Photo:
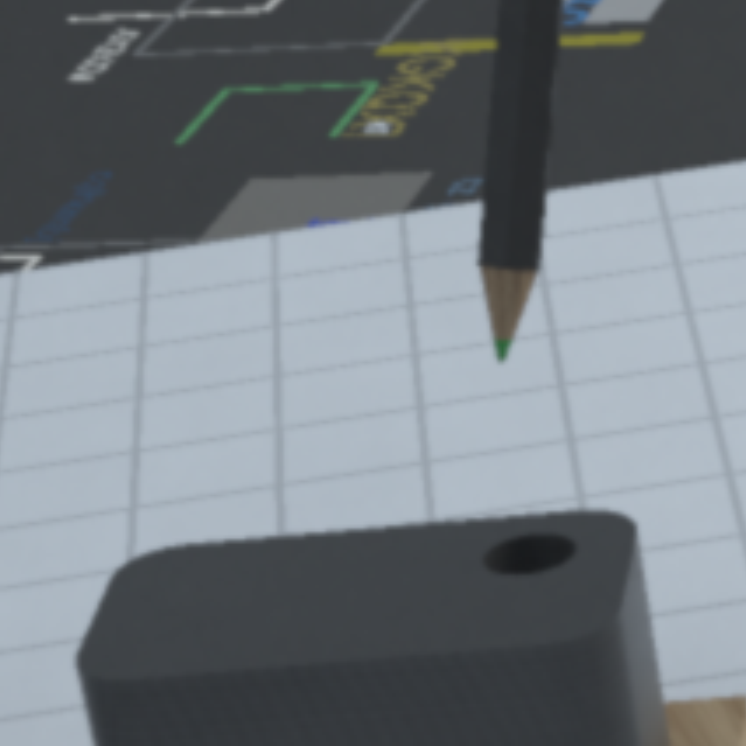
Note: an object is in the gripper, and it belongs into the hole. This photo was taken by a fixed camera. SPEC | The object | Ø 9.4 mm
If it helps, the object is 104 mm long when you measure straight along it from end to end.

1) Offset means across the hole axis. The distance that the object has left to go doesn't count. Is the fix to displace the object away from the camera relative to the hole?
Yes

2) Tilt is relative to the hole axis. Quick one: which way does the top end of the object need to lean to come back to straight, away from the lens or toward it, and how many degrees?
Toward the lens, 16°

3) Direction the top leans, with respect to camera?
Away from the camera.

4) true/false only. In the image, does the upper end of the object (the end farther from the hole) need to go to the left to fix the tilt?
true

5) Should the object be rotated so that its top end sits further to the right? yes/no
no

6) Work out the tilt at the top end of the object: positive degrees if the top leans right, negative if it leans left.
+14°
